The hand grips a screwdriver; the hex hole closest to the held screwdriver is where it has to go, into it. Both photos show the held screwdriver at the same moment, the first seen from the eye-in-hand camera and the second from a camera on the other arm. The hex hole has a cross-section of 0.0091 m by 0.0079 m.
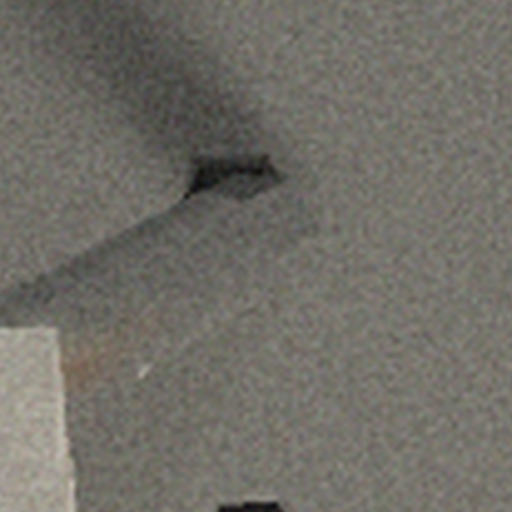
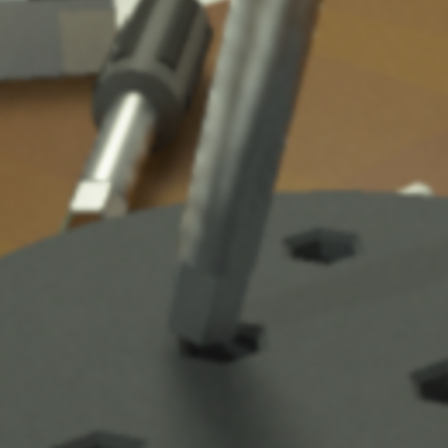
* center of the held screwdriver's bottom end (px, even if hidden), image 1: [268, 224]
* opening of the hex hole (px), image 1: [231, 220]
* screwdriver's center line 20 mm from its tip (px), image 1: [159, 285]
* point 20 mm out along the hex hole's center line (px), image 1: [208, 291]
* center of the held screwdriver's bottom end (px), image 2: [199, 326]
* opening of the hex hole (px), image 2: [223, 340]
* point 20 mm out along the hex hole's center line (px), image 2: [210, 174]
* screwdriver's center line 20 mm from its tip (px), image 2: [235, 177]
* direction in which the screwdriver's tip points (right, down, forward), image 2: [-0.29, 0.74, 0.61]
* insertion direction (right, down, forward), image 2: [-0.01, 0.85, 0.52]
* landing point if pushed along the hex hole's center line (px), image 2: [200, 336]
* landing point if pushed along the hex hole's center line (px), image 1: [269, 219]
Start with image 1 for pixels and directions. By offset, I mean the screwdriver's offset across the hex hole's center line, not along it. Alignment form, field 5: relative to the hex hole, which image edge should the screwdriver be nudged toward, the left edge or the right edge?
Left edge
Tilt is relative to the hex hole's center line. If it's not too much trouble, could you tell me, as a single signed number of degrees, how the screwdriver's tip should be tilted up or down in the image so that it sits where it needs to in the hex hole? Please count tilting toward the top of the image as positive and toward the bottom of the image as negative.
+1.7°
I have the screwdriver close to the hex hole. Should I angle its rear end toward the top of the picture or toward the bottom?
Bottom
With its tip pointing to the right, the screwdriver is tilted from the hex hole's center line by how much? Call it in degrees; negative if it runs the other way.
17.8
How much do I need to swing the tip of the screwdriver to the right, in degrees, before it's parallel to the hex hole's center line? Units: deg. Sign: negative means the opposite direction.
-17.8
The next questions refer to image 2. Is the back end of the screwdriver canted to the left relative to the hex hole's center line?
no
